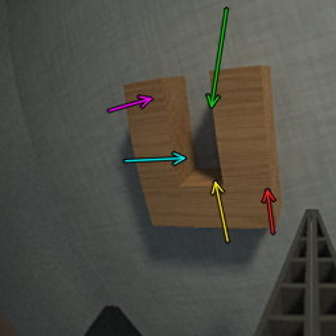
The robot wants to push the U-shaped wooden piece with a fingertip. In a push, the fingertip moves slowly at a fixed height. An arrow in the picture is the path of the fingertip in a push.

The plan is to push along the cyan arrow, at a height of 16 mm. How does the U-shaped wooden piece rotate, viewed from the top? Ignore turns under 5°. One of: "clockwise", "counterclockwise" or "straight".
straight
